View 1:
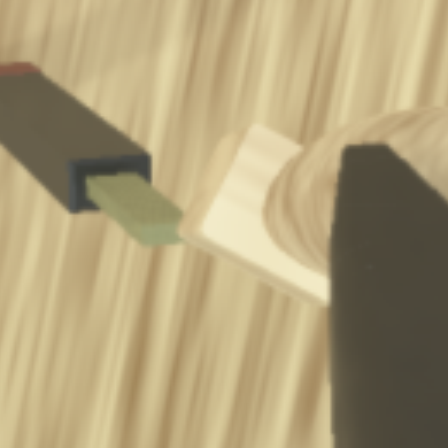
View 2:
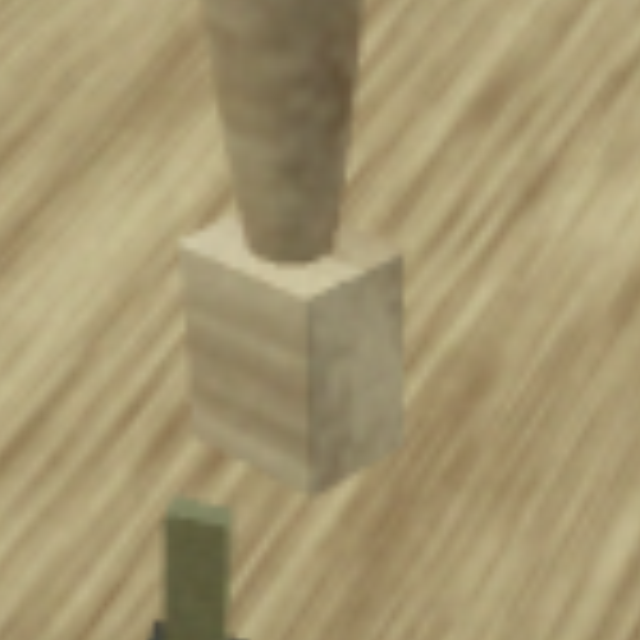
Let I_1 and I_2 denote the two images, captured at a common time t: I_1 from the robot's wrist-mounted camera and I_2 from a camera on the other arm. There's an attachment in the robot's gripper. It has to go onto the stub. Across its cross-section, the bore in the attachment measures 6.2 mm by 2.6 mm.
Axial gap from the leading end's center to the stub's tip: 8.2 mm

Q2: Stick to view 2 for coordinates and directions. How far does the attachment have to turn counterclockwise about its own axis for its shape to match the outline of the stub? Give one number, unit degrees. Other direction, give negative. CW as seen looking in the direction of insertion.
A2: 32

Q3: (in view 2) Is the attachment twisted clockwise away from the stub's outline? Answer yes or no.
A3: Yes
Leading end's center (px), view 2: (297, 442)
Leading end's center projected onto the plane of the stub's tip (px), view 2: (291, 504)

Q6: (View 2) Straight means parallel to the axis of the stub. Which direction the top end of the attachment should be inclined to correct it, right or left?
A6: It should be inclined to the right.
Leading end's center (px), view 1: (266, 219)
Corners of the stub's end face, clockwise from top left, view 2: (171, 494), (234, 509), (228, 527), (164, 513)
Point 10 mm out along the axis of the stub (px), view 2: (202, 435)
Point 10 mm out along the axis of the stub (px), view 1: (200, 260)
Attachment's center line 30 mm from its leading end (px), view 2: (285, 94)

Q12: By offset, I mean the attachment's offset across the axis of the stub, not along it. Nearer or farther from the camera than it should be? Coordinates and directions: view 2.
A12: farther

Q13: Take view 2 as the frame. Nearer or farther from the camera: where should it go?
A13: nearer
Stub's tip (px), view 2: (199, 511)
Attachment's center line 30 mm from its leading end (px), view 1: (328, 213)

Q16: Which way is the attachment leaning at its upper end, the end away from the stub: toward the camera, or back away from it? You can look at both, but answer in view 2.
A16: Back away from it

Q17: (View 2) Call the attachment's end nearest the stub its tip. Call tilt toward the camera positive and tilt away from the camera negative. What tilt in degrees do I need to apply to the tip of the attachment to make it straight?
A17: -17°
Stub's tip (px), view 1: (169, 234)
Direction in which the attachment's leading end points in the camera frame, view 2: [0.04, 0.77, 0.63]
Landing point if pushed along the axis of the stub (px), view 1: (238, 199)

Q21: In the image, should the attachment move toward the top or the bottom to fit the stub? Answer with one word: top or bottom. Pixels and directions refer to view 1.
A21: bottom
